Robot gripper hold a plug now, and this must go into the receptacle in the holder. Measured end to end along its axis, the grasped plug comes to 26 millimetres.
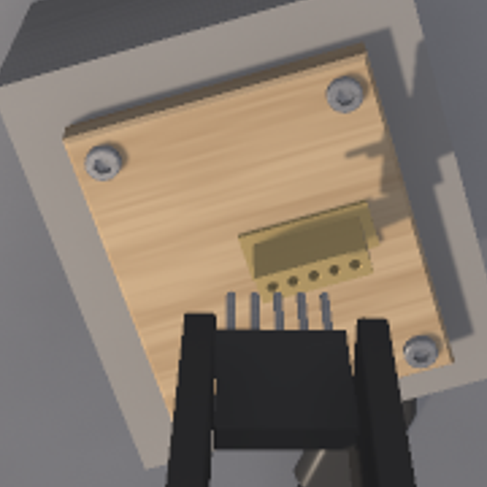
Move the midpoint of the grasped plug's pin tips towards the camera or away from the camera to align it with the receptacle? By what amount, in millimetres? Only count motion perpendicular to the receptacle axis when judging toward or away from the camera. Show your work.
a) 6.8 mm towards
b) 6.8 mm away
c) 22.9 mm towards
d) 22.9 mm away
Leading end at (277, 295), receptacle at (314, 276)
Gap along the axis ≈ 13.2 mm
Pushed straight in, it lands at (273, 245)
Its miss has a component of 35.9 px towards the camera
Scale that way ≈ 5.31 px/mm
Offset = 35.9 / 5.31 = 6.8 mm
=> b
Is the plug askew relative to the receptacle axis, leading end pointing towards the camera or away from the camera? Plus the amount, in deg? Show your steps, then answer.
If it were straight, the plug would be seen about 36° from end-on
It's seen about 43° from end-on
Its back end leans 43 - 36 = 7° away from the camera, so its leading end points towards the camera
=> towards, 7 degrees
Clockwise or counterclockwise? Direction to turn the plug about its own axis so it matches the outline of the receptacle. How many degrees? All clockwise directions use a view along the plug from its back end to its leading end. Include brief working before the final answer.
Across its leading end, its midline runs from (226, 294) to (328, 295)
Matched to the receptacle, that would run from (228, 307) to (327, 283)
So it's rolled about 18° clockwise
=> counterclockwise, 18 degrees
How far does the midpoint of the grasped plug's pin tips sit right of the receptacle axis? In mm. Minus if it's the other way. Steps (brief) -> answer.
Leading end at (277, 295), receptacle at (314, 276)
Gap along the axis ≈ 13.2 mm
Pushed straight in, it lands at (273, 245)
Its miss has a component of 37.1 px left
Scale that way ≈ 6.15 px/mm
Offset = 37.1 / 6.15 = 6.0 mm
=> -6.0
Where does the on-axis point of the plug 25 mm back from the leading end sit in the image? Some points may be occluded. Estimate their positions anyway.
(286, 435)
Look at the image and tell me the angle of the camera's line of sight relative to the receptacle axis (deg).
35 degrees
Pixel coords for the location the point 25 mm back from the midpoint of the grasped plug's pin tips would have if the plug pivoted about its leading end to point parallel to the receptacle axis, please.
(288, 416)
